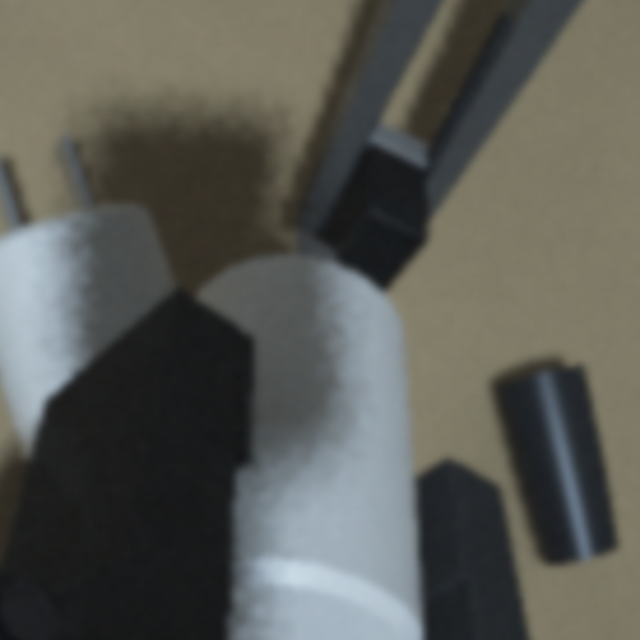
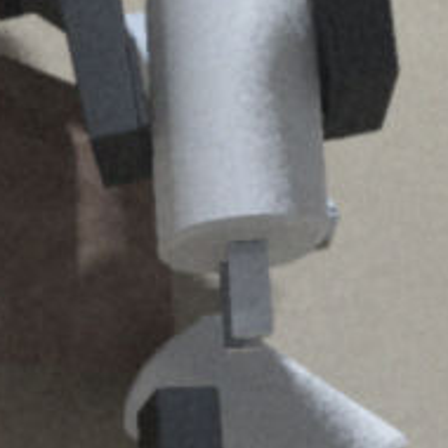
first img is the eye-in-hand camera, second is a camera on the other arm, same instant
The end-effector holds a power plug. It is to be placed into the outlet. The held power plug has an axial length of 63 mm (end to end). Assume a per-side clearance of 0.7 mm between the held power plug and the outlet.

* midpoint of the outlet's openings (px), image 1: [367, 266]
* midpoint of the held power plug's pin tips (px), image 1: [284, 272]
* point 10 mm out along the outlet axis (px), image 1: [365, 314]
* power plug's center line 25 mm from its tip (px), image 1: [276, 400]
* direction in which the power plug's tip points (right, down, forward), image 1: [0.04, -0.55, 0.83]
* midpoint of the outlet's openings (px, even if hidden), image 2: [175, 398]
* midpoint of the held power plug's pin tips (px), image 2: [247, 344]
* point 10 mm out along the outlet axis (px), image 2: [171, 340]
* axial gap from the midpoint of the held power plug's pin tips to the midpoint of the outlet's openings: 8.9 mm
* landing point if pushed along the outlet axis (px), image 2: [252, 396]
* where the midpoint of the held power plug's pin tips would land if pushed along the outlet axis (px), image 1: [290, 230]

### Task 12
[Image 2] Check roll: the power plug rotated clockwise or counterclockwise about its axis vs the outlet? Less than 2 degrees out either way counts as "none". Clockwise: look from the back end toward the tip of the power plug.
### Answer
clockwise

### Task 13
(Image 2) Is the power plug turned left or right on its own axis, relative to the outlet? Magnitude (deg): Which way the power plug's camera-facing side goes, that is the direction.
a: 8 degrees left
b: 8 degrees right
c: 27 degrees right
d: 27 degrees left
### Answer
a

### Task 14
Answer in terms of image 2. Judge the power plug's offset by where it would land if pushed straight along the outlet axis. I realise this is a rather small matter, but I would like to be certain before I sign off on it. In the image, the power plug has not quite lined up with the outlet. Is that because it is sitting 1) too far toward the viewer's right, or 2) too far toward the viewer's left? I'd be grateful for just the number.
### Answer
1

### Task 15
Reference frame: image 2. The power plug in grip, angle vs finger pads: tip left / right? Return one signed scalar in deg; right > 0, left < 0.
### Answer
-5

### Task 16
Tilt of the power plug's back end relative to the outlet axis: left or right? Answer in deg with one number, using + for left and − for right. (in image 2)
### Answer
-1

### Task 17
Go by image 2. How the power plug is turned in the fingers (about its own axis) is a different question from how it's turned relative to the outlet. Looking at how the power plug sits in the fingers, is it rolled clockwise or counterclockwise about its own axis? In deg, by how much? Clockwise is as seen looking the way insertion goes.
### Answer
6 degrees counterclockwise

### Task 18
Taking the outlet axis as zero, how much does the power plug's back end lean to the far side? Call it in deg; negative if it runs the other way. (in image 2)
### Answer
-5

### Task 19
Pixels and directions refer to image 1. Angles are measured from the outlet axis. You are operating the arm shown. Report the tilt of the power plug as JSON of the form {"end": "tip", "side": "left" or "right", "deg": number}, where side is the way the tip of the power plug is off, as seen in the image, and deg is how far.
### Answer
{"end": "tip", "side": "left", "deg": 2}
